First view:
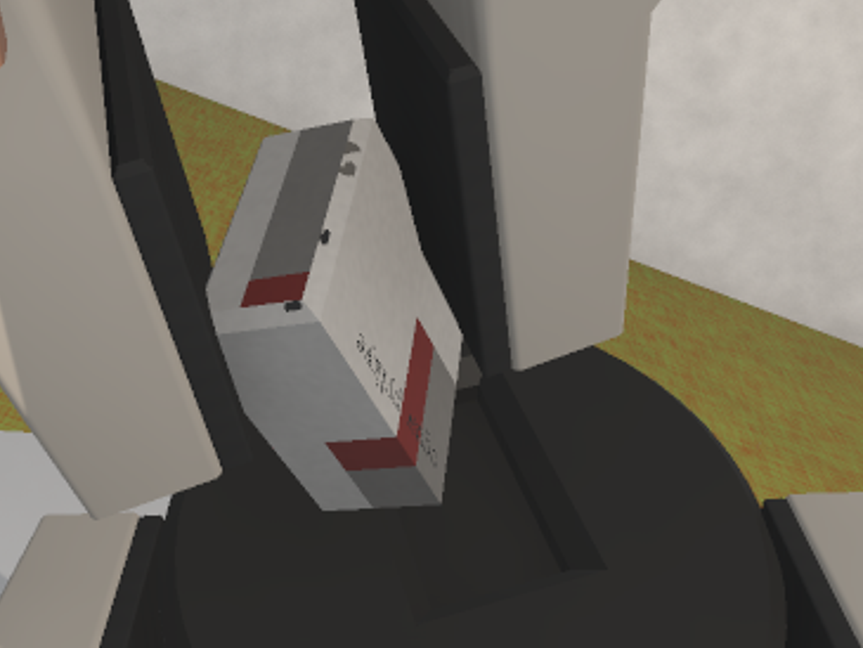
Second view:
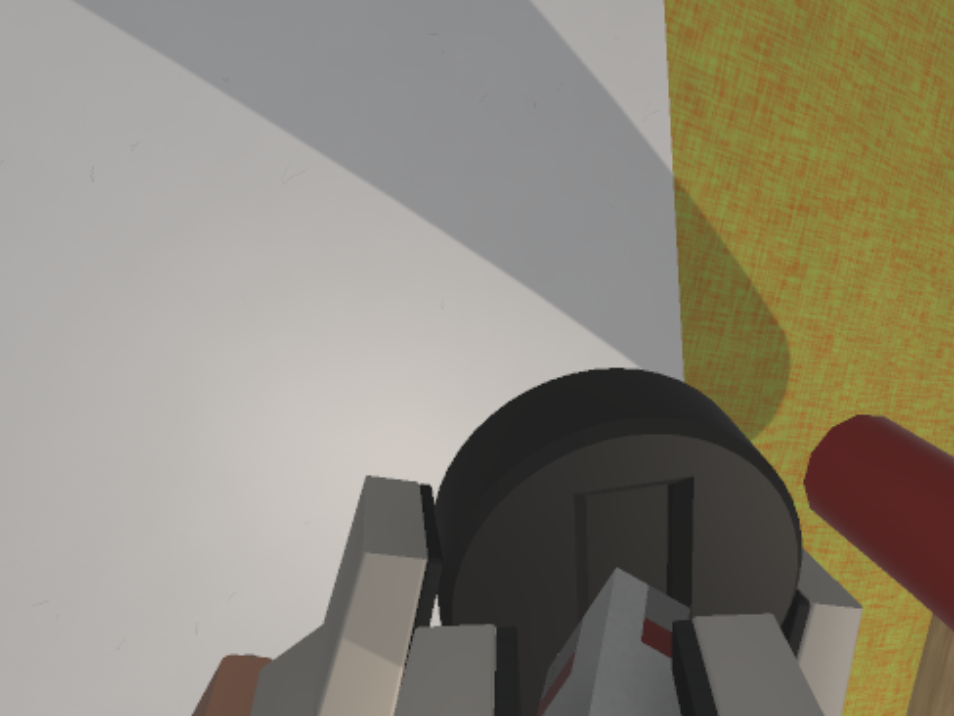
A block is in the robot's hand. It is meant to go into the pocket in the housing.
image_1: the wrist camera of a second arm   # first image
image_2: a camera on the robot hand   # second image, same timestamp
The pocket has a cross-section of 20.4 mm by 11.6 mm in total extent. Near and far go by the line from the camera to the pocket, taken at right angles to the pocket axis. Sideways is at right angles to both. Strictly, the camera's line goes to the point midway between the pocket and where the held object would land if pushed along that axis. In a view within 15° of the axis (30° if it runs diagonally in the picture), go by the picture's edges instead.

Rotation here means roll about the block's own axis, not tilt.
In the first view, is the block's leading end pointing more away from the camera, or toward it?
away

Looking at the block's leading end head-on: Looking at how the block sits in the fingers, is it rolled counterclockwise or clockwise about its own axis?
counterclockwise
